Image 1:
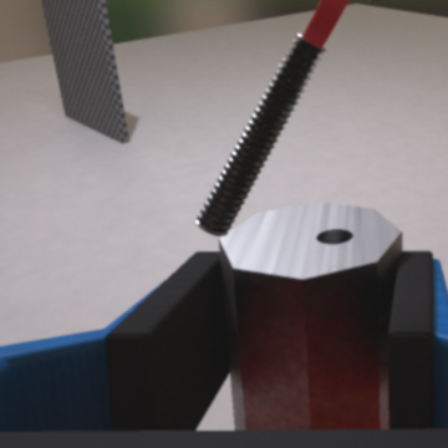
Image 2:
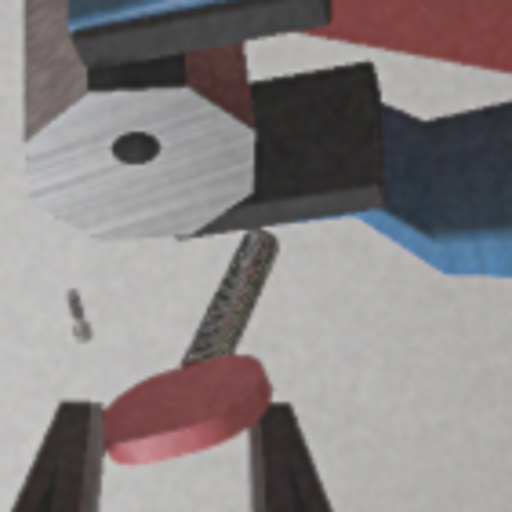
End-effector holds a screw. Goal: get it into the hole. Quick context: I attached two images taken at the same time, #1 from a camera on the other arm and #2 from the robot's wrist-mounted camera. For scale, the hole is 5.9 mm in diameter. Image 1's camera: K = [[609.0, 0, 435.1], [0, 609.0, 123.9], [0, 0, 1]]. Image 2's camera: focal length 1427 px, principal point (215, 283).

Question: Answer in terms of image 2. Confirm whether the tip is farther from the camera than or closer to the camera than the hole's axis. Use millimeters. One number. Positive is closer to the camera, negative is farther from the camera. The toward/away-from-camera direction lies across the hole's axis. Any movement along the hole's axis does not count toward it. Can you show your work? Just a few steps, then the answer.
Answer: Image 2: tip at (260, 245), hole at (136, 148)
Image 1: tip at (210, 228), hole at (334, 236)
Let g be the gap along the axis, d the offset away from image 2's camera, and s the offset to the right in image 2
s ≈ 13.8 mm
In image 2 it looks 12.5 mm out along the axis: 0.75 g + 0.66 d - 0.04 s = 12.5
In image 1 it looks -17.2 mm across the axis (right is positive): -0.92 d - 0.38 s = -17.2
Solving: g = 6.0 mm, d = 13.0 mm
=> -13.0
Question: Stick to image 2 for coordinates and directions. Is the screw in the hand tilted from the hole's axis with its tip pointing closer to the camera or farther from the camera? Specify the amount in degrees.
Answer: Farther, 26 deg
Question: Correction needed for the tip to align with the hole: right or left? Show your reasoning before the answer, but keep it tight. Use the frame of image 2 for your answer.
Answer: Tip at (260, 245), hole at (136, 148)
Gap along the axis ≈ 6.0 mm
Pushed straight in, it lands at (255, 206)
Its miss has a component of 113.8 px right
Scale that way ≈ 8.25 px/mm
Offset = 113.8 / 8.25 = 13.8 mm
=> Left
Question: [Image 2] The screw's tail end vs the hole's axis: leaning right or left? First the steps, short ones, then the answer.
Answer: Tip at (260, 245)
30 mm back along its center line: (199, 376)
If it were straight, that would be at (287, 462)
The difference has a component of 80.3 px left
At about 9.31 px/mm, that's 80.3 / 9.31 = 8.6 mm
Its tail end leans asin(8.6 / 30) = 17° that way, so its tip points right
=> Left
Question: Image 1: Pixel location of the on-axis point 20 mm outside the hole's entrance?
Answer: (330, 115)
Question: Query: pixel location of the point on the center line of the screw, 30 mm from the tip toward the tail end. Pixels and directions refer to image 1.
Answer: (311, 41)
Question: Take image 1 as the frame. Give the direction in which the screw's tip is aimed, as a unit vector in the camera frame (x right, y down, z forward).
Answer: [-0.48, 0.88, 0.03]
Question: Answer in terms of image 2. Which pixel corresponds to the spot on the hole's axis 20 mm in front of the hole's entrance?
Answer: (144, 287)
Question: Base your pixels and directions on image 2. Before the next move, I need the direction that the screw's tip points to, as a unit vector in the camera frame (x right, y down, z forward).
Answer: [0.24, -0.48, 0.85]
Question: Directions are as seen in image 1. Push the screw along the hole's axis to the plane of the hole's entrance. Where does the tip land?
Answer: (214, 266)
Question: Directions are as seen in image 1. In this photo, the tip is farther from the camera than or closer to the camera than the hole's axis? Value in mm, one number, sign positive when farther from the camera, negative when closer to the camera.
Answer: -6.1
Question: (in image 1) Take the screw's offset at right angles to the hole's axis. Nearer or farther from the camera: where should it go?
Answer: farther
